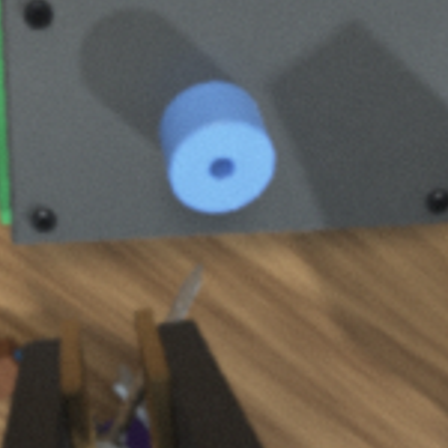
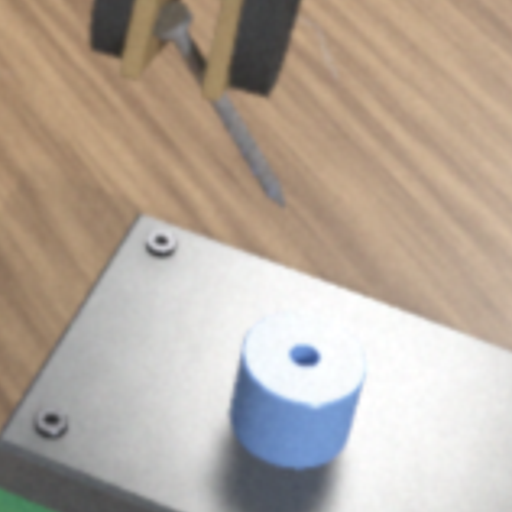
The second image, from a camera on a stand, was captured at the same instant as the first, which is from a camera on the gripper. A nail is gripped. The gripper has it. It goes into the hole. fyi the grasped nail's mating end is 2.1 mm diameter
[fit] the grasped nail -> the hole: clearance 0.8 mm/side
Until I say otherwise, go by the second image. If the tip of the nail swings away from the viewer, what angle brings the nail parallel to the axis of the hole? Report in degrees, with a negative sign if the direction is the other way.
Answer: -9
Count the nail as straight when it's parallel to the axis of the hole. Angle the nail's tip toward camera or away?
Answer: toward
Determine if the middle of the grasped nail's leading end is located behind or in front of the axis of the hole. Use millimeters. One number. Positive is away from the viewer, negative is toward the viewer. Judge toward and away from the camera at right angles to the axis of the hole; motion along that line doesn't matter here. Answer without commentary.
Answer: 1.0
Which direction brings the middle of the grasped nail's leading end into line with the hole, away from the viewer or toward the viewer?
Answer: toward
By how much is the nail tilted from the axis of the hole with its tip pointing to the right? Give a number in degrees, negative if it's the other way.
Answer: 30
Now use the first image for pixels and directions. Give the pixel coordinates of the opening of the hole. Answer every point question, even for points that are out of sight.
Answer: (221, 169)
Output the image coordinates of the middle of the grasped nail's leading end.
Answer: (202, 263)
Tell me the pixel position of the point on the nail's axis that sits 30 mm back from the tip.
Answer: (113, 440)
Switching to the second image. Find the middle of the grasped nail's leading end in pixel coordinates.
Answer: (284, 207)
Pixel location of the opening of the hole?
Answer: (305, 355)
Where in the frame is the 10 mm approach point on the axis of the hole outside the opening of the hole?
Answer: (318, 299)
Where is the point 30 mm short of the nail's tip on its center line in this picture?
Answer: (176, 29)
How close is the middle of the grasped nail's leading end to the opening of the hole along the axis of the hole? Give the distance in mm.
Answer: 22.4 mm
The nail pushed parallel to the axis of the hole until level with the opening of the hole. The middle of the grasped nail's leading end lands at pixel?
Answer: (256, 338)
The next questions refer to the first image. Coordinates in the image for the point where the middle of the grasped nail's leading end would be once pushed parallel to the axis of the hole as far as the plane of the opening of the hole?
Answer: (179, 172)
